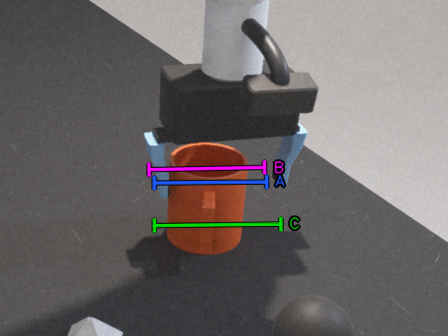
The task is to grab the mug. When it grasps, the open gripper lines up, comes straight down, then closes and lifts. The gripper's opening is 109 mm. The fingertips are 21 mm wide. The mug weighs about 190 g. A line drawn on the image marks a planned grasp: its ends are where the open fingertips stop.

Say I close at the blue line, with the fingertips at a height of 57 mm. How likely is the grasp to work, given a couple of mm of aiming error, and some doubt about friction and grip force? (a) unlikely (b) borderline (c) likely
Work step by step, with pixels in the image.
Open fingertips: (154, 182) and (266, 181)
Way in: clear.
The fingers overlap it by 26 mm from their tips.
Width at the pads: 73 mm
Once gripped, the pads press on it head-on.
Weight: about 190 g
Center of mass: (205, 206), 10 mm horizontally from the middle of where it's gripped
The pads can hold that.
Answer: c
